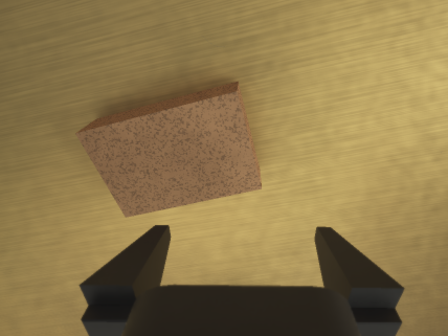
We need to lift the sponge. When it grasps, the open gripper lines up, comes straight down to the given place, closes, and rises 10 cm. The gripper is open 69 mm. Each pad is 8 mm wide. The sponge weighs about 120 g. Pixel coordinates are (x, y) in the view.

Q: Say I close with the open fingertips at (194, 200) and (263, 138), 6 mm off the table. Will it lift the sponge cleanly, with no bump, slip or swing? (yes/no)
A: no
